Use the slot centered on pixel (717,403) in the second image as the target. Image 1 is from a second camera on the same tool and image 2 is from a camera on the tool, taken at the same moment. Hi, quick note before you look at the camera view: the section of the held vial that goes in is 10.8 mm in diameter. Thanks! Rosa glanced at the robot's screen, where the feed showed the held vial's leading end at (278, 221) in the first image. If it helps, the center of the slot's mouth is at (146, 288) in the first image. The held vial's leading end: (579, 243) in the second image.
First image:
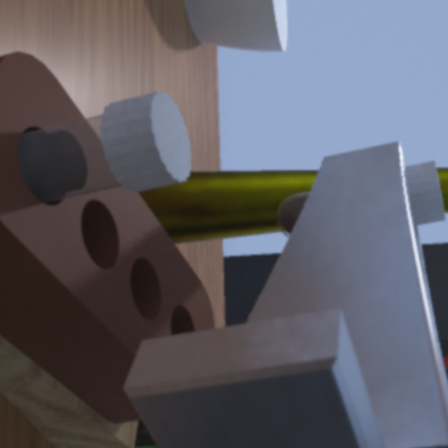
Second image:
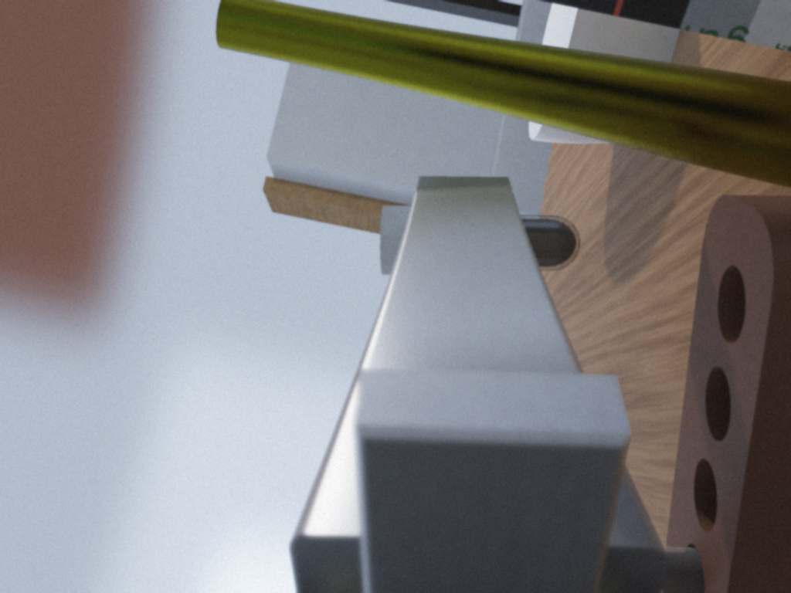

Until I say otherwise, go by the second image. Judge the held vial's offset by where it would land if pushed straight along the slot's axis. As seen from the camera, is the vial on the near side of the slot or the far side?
far

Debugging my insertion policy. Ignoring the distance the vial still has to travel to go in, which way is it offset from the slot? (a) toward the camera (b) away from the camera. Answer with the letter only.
b

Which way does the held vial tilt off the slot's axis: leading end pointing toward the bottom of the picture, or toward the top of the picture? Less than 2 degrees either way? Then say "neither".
neither

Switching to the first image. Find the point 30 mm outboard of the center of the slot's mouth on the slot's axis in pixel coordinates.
(296, 261)

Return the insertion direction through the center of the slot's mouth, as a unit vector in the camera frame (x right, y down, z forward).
[-0.96, 0.18, 0.20]

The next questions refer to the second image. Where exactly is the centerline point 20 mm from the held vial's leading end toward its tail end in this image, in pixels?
(474, 241)

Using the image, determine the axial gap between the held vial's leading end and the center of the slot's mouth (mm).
19.5

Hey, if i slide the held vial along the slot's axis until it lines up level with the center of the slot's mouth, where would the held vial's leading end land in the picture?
(683, 245)

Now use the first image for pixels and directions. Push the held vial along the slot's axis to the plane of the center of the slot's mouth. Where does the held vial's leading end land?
(200, 236)
